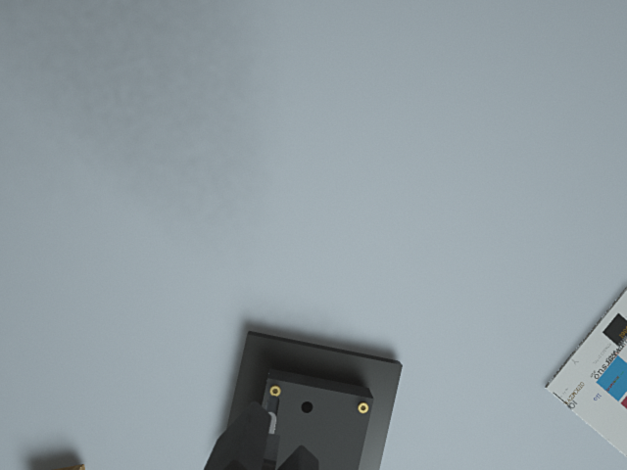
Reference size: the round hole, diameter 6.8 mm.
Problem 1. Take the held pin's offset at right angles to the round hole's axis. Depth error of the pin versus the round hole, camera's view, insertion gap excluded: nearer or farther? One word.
nearer

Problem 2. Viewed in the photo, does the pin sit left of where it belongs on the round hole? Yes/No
Yes
